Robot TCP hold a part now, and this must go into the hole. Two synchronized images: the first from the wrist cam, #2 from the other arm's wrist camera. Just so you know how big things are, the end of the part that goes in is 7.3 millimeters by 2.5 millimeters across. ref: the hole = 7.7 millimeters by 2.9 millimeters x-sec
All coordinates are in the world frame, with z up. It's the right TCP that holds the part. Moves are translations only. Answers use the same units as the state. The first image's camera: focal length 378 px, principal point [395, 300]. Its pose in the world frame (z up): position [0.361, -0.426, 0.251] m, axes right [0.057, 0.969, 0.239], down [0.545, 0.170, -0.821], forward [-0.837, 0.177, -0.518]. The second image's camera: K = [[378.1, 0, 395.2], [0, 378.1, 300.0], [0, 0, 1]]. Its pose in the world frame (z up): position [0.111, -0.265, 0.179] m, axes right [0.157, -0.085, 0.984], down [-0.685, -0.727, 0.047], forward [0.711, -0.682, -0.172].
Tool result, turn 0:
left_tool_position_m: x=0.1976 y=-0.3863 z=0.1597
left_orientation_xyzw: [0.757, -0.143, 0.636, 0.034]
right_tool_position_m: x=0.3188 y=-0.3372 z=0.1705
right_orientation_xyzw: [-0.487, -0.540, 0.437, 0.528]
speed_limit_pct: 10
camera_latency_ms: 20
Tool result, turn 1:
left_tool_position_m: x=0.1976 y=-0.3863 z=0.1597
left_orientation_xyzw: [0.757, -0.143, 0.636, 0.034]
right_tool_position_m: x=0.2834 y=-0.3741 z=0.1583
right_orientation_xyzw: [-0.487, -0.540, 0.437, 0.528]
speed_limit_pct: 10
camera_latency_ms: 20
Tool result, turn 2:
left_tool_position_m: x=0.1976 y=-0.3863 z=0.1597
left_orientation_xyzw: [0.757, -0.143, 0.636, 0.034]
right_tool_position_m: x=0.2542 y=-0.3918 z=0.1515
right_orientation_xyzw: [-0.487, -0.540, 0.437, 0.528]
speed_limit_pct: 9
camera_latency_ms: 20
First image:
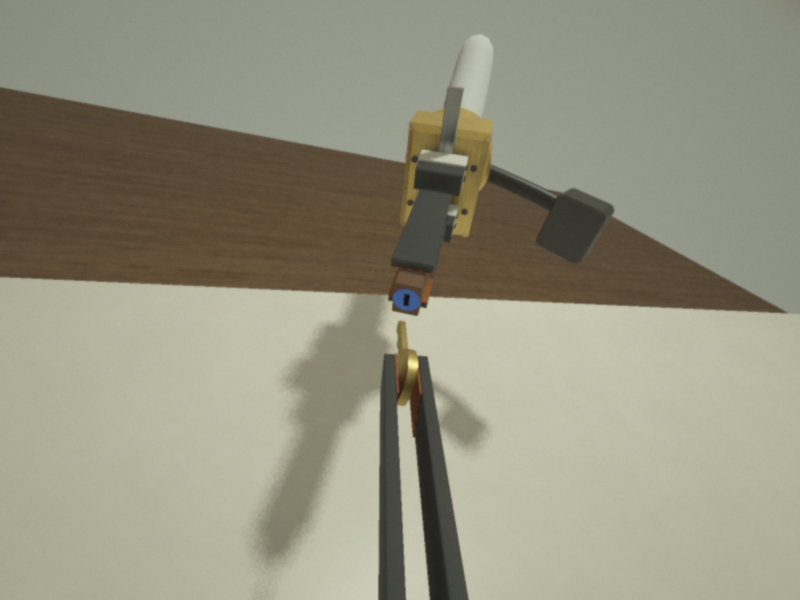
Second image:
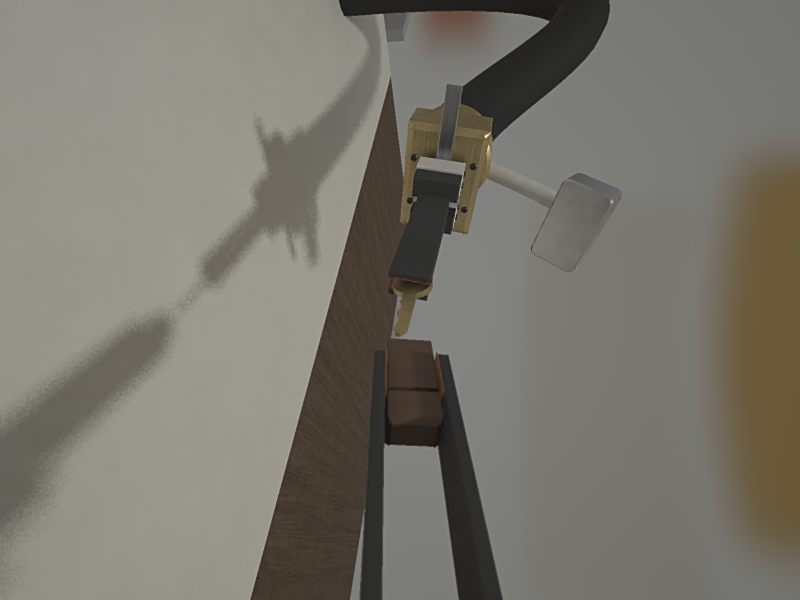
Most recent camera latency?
20 ms
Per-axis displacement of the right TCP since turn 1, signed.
x=-0.0292 y=-0.0177 z=-0.0068
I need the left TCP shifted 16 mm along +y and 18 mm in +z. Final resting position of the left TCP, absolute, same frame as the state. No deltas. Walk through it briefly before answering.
Now at x=0.1976 y=-0.3863 z=0.1597
Move by x=0.0000 y=0.0160 z=0.0180
x: 0.1976 + 0.0000 = 0.1976
y: -0.3863 + 0.0160 = -0.3703
z: 0.1597 + 0.0180 = 0.1777
Final answer: x=0.1976 y=-0.3703 z=0.1777
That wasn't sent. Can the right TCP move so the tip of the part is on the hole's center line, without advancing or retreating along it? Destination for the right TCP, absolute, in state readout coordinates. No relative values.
x=0.2548 y=-0.3924 z=0.1554
